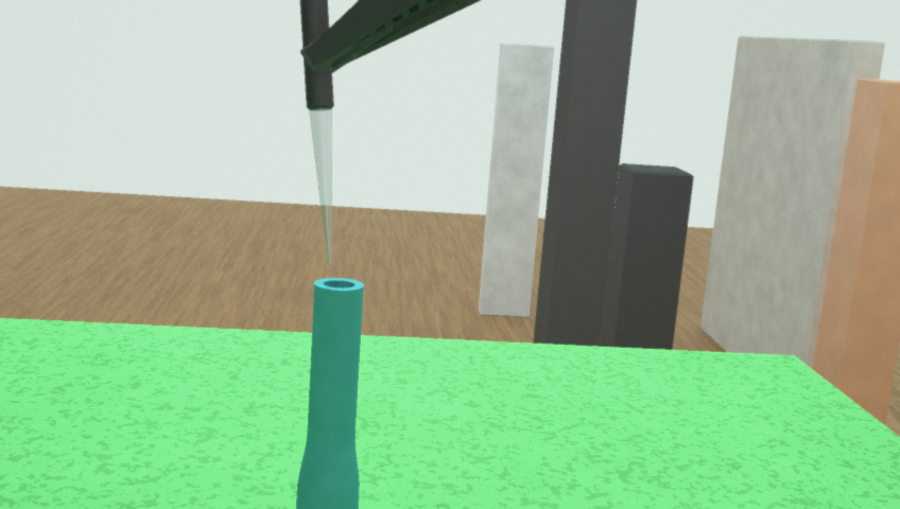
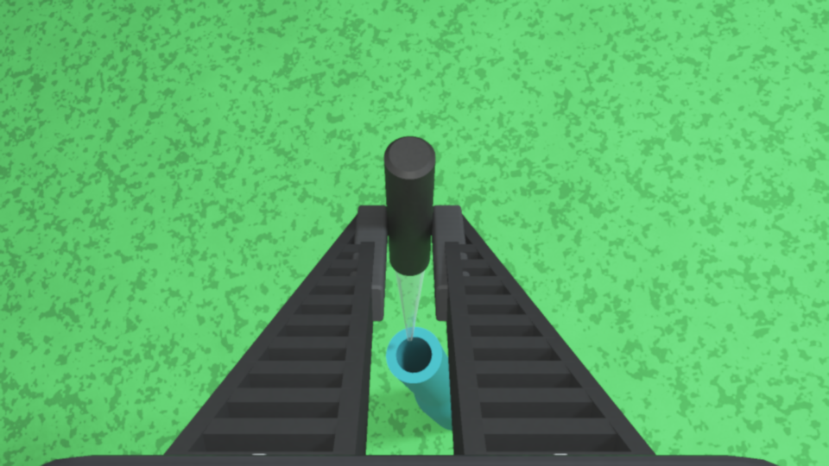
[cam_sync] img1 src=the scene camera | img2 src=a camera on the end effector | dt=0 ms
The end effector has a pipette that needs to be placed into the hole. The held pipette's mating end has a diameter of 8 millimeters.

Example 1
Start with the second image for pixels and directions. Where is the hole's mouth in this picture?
(413, 354)
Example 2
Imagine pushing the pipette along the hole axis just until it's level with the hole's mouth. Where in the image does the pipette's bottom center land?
(413, 343)
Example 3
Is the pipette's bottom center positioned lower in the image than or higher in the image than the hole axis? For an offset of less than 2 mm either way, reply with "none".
Higher
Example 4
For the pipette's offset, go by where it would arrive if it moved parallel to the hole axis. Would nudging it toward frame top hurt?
Yes
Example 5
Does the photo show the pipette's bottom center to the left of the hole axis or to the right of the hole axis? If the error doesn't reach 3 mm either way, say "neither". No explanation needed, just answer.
neither
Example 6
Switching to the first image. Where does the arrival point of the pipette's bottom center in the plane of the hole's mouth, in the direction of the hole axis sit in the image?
(329, 283)
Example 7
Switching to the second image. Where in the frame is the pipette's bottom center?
(409, 338)
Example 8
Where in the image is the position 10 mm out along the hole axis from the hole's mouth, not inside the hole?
(408, 348)
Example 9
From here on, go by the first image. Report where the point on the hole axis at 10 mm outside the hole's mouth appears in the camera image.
(340, 256)
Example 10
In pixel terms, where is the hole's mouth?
(339, 284)
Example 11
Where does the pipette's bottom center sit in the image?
(330, 264)
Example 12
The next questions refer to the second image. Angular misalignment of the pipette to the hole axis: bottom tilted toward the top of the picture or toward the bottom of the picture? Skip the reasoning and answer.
Down
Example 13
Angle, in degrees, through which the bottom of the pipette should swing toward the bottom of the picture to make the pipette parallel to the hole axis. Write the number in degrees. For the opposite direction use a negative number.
-8
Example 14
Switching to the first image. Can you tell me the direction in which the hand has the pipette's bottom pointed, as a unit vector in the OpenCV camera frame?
[0.06, 1.00, 0.05]
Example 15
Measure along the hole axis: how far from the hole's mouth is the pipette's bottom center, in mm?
7 mm
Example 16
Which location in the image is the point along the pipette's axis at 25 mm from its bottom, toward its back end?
(325, 193)
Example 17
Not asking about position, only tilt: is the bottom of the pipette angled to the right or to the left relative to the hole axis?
Right
